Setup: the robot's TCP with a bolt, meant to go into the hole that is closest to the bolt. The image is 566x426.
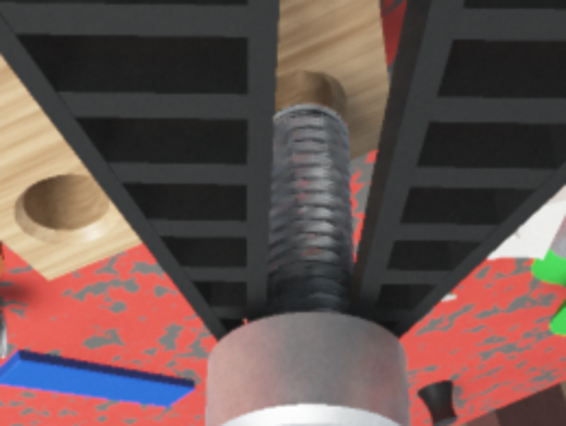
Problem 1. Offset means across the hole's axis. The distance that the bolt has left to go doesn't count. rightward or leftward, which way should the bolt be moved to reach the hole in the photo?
leftward
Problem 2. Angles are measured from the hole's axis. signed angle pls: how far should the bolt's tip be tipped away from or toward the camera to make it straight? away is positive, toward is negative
-9°
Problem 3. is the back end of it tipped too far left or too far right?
left
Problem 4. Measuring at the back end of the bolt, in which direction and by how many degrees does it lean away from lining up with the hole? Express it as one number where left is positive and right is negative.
+11°
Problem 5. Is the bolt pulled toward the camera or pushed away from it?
pulled
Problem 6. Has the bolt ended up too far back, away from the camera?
No
